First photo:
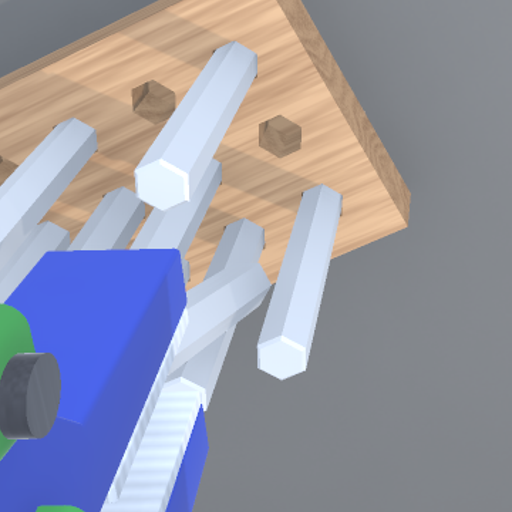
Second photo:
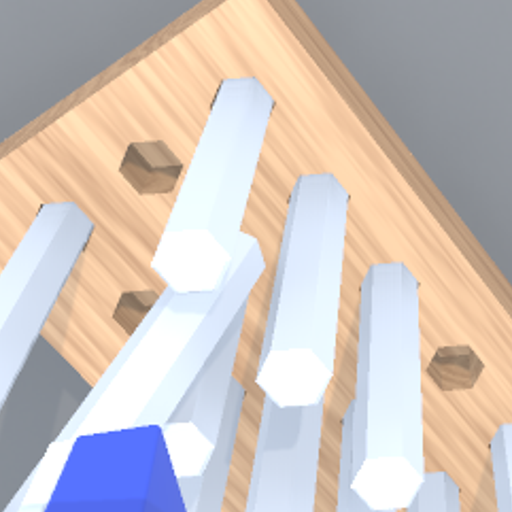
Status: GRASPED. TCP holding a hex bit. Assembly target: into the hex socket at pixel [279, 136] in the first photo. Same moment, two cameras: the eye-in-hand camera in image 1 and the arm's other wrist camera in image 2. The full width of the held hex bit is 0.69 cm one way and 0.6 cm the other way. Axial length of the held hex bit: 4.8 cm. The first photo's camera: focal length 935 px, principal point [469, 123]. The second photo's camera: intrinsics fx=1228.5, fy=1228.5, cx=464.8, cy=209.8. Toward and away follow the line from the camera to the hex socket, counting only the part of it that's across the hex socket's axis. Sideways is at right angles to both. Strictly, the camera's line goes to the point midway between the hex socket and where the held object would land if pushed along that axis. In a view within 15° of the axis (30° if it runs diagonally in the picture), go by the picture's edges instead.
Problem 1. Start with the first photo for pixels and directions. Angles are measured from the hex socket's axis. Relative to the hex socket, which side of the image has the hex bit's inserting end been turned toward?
Right
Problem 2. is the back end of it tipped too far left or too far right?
left
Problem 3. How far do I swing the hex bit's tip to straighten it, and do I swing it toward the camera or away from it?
15°, toward the camera
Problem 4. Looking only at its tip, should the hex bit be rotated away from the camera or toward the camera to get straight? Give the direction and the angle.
Toward the camera, 15°
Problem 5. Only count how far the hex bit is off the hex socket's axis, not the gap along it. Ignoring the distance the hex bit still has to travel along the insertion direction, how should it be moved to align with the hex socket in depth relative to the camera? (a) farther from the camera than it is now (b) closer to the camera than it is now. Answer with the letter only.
b
